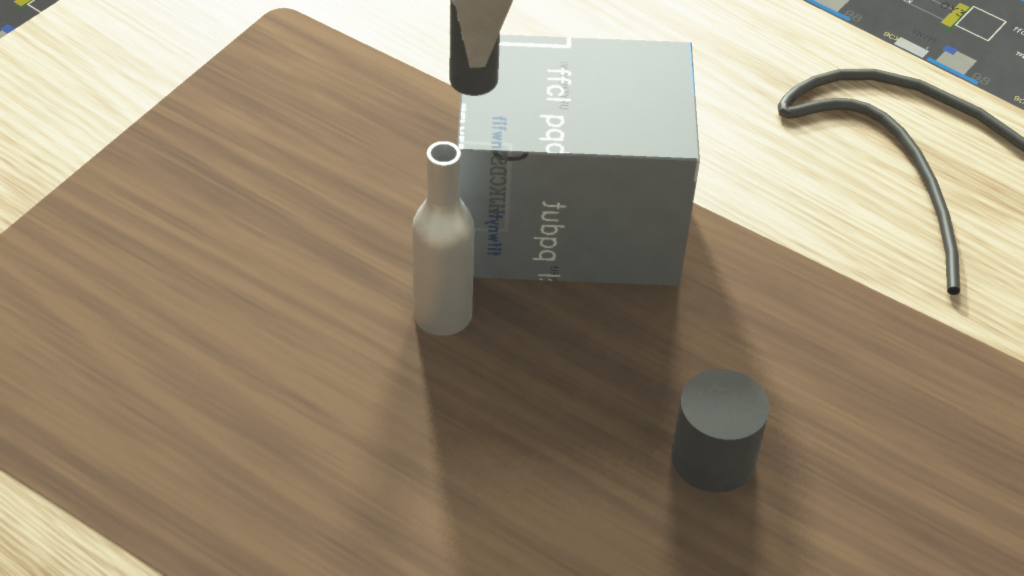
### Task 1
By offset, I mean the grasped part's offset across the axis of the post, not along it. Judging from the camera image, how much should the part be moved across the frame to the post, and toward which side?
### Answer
8.5 mm toward the left
